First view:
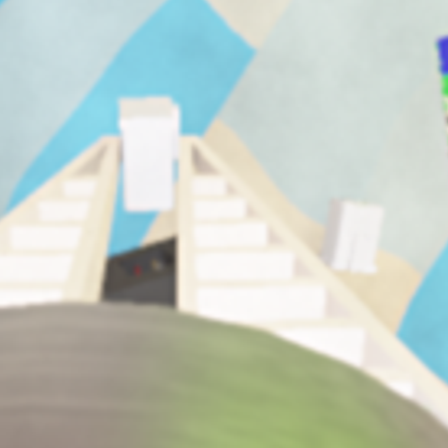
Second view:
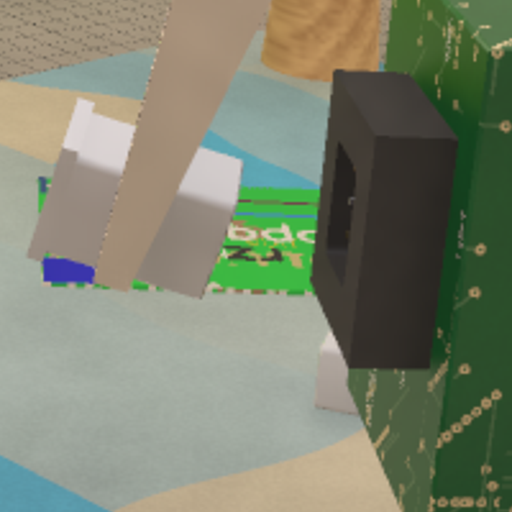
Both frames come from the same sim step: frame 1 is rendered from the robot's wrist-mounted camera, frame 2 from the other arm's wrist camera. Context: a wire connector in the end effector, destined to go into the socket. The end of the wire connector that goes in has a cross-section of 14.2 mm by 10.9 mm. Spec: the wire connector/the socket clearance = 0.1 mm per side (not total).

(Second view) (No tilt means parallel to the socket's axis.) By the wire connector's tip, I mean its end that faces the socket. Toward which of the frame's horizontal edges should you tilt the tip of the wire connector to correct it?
Toward the top edge
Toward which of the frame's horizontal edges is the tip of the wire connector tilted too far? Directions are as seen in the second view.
Toward the bottom edge
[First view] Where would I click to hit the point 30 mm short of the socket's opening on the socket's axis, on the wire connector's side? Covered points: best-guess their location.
(113, 130)
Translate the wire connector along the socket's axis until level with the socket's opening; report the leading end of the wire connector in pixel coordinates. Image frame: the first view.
(161, 251)
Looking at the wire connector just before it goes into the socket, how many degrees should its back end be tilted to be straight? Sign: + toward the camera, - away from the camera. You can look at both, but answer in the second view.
+4°
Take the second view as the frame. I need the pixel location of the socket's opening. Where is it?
(340, 213)
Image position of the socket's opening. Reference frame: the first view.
(147, 261)
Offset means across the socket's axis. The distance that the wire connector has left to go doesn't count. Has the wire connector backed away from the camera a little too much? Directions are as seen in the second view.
Yes
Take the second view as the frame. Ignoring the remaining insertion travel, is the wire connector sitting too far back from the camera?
Yes.
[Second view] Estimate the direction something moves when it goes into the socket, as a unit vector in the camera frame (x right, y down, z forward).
[0.98, 0.06, 0.21]
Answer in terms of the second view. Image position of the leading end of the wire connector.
(223, 230)
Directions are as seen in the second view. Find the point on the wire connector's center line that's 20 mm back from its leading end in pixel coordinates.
(60, 179)
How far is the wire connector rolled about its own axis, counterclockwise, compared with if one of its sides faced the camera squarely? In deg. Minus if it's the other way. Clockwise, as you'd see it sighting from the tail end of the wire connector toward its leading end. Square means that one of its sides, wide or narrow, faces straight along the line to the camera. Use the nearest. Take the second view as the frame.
-33
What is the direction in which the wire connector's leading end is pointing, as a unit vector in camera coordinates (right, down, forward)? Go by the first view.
[0.01, 0.92, 0.39]
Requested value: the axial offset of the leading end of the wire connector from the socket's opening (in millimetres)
12.8 mm
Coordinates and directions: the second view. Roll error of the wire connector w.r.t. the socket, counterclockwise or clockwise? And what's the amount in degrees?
Clockwise, 13°
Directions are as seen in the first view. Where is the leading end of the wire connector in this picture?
(148, 198)
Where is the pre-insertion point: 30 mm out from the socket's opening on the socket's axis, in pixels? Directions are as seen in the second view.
(82, 205)
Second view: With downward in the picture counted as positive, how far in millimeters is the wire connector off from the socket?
+2.4 mm
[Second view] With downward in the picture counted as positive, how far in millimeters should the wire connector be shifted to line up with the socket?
-2.4 mm
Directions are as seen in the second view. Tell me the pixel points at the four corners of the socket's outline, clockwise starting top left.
(338, 138), (357, 171), (343, 290), (325, 252)
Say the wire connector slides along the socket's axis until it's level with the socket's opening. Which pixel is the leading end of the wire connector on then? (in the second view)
(329, 233)
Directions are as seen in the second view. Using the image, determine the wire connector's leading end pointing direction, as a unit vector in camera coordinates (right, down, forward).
[0.94, 0.31, 0.10]
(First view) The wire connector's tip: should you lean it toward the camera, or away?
toward
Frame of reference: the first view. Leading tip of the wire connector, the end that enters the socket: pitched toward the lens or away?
Away
